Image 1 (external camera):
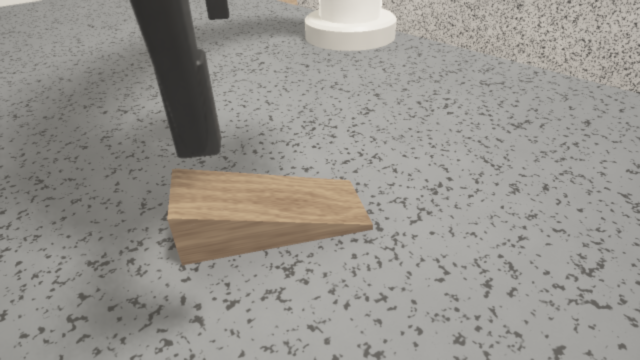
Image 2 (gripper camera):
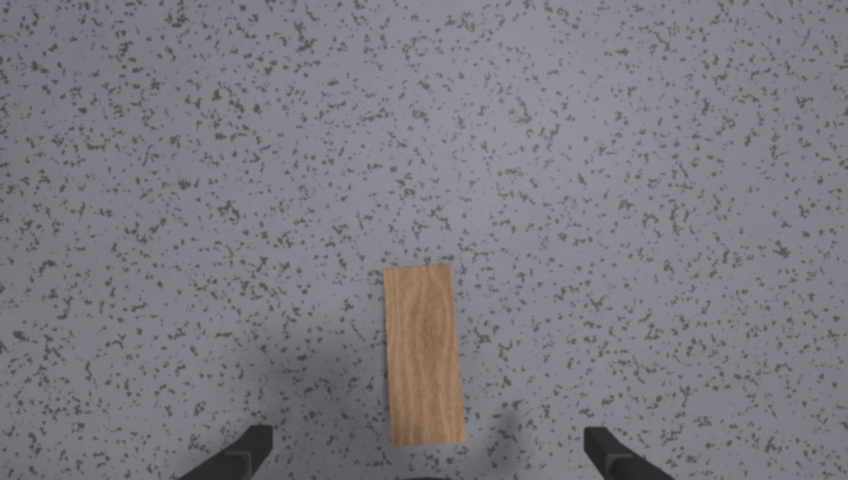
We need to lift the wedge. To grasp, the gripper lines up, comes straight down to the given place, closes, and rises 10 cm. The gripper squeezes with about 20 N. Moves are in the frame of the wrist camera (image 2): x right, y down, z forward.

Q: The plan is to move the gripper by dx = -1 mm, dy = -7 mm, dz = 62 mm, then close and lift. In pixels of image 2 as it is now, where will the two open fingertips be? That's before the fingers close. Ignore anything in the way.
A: [312, 369] and [536, 370]

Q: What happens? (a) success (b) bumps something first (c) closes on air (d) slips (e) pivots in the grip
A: a

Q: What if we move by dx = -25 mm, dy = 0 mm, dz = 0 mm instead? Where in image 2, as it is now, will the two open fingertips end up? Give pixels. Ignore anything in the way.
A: [203, 437] and [512, 439]

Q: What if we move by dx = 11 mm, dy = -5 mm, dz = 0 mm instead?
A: [303, 424] and [613, 426]

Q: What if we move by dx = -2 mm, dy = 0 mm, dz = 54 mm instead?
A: [307, 388] and [539, 389]

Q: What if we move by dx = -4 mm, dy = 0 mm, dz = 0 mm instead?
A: [261, 437] and [571, 439]
